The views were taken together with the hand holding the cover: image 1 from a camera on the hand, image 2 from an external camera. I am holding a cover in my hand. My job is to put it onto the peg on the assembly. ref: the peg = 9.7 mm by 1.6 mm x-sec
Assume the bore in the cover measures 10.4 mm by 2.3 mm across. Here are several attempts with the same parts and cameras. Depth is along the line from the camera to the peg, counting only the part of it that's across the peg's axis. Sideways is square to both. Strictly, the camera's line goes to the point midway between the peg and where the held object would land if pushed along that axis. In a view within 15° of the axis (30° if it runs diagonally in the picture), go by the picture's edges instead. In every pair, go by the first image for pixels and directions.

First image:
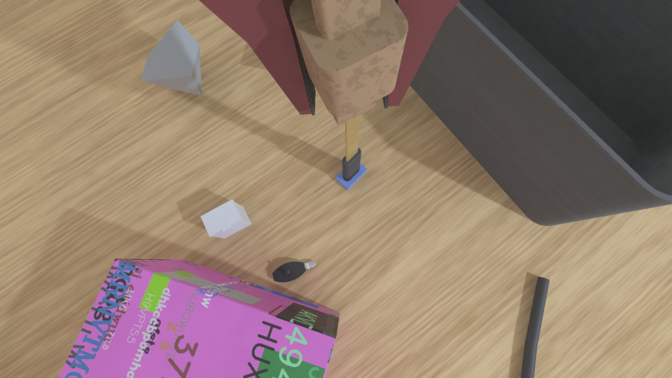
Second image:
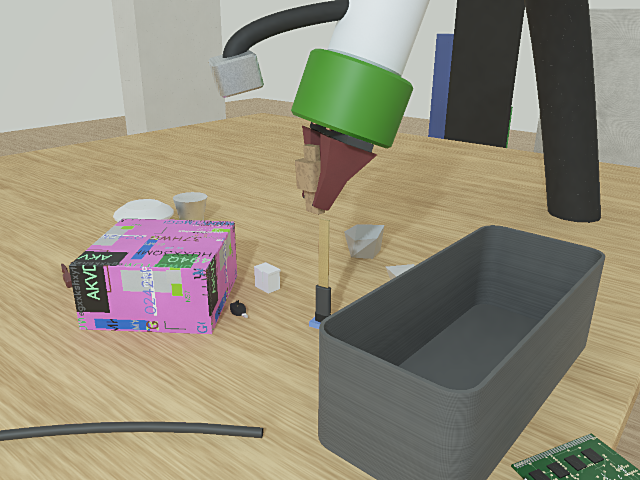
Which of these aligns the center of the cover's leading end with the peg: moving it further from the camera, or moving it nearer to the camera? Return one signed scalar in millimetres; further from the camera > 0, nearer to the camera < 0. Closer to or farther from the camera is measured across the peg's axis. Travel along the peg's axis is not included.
7
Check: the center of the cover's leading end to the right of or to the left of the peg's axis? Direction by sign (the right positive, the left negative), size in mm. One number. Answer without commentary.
0
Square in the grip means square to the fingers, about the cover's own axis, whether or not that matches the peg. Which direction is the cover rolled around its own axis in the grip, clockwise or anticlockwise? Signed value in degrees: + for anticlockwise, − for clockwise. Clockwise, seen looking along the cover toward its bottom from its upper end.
23
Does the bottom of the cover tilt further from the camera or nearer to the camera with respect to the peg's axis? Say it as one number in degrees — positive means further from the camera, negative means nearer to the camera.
4
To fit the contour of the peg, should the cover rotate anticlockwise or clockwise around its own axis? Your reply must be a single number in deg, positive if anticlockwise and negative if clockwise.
20
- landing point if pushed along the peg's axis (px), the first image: (352, 116)
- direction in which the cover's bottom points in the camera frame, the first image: [0.07, 0.18, 0.98]

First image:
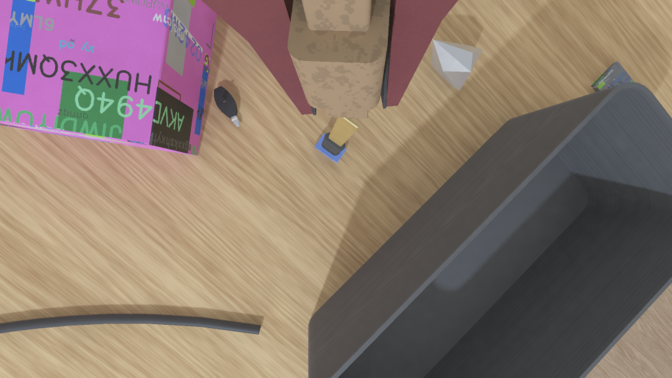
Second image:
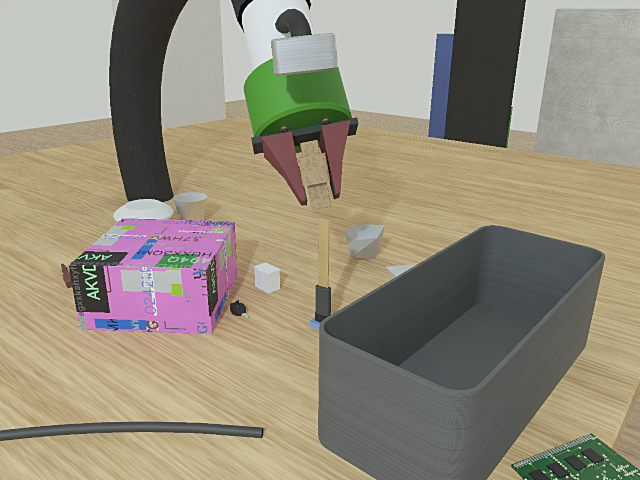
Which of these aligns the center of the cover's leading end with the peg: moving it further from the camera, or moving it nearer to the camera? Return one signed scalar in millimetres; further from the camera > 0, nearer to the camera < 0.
-1
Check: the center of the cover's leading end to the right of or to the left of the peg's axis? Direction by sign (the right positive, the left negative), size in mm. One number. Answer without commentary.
-3
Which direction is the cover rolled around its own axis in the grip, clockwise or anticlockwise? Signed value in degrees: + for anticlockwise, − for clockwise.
-9
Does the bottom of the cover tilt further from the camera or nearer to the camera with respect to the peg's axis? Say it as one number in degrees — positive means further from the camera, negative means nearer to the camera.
-6
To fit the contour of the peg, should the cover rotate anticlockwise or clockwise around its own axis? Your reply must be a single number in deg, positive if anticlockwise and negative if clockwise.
-30
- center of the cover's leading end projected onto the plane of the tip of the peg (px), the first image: (344, 114)
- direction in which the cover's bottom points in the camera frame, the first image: [0.07, 0.18, 0.98]

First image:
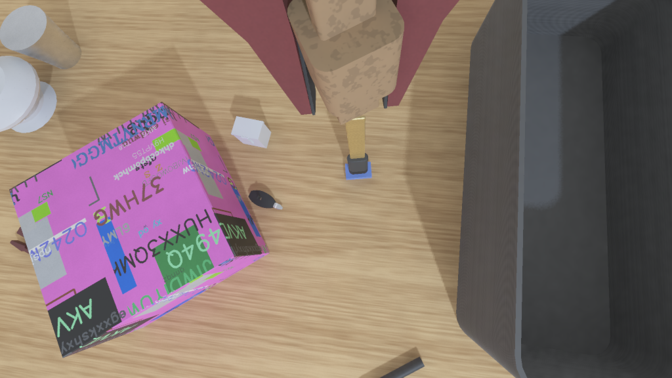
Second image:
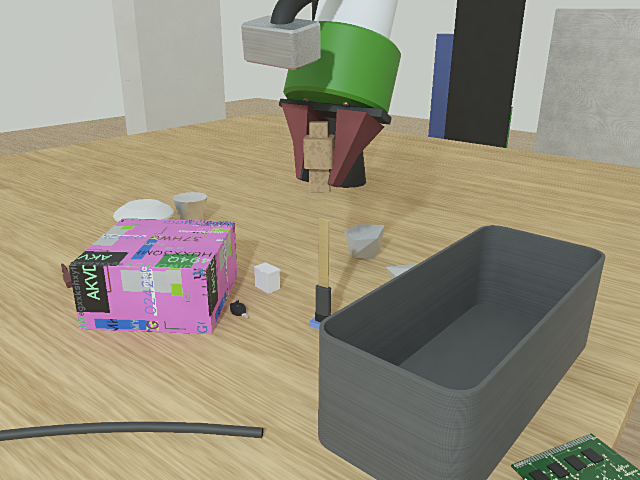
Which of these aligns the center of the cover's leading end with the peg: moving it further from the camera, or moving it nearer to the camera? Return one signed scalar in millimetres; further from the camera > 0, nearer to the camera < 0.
8
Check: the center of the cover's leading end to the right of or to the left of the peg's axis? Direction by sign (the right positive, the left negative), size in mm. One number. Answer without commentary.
1
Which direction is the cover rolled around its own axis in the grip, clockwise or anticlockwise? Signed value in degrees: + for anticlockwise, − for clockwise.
21
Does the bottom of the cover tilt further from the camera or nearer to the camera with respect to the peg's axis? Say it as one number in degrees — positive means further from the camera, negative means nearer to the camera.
0
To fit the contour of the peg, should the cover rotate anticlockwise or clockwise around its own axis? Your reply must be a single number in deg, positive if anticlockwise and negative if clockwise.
-21
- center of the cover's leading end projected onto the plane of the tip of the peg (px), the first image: (357, 134)
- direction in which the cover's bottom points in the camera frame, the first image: [0.12, 0.18, 0.98]

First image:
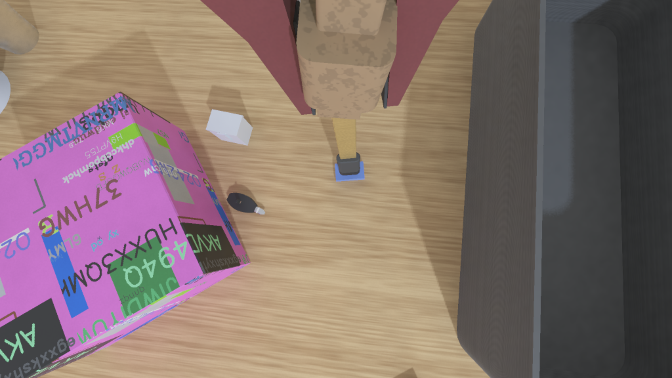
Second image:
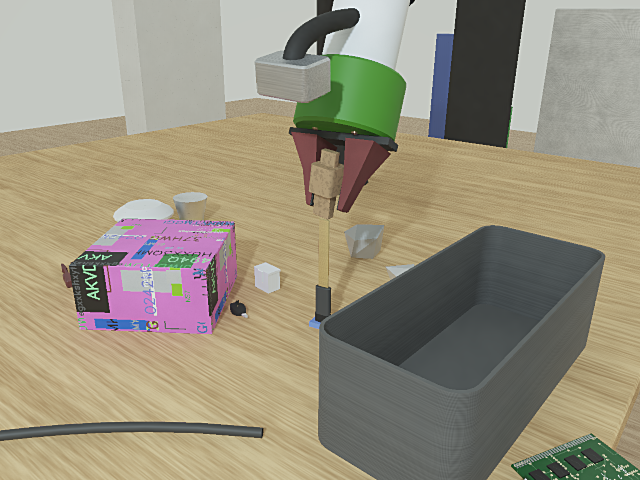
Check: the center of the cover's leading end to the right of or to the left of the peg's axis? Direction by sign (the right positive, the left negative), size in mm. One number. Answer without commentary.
-1
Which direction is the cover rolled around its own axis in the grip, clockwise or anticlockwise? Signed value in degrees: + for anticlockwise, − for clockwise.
-7
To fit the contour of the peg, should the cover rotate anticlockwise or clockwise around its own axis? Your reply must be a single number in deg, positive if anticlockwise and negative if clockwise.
7
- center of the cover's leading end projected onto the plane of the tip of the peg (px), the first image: (339, 112)
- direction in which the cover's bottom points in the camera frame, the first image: [-0.04, 0.17, 0.98]

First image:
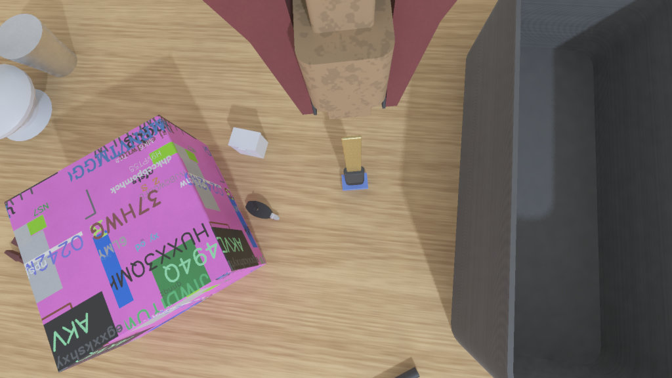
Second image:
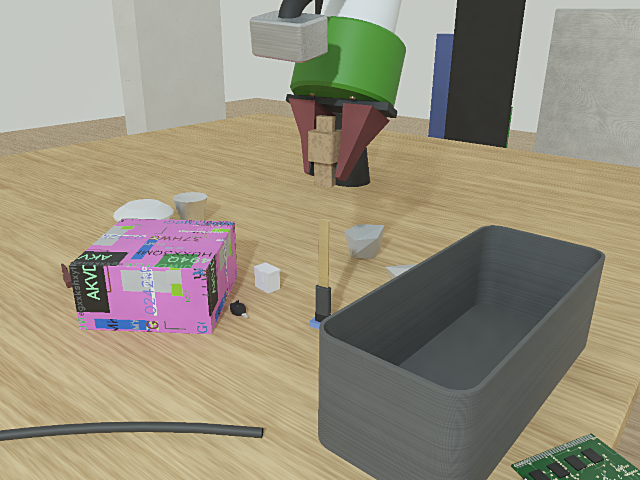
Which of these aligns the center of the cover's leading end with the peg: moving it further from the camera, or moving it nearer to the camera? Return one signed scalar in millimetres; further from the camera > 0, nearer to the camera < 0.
0
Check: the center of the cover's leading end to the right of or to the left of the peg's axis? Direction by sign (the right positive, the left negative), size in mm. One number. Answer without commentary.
0
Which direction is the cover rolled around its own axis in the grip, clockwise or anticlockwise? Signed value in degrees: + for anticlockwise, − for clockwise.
0
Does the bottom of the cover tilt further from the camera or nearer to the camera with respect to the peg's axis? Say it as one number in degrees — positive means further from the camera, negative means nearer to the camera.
0
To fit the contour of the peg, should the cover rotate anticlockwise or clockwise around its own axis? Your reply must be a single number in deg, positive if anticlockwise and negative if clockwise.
0
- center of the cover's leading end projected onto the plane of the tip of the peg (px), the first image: (351, 137)
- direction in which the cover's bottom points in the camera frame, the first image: [0.07, 0.18, 0.98]
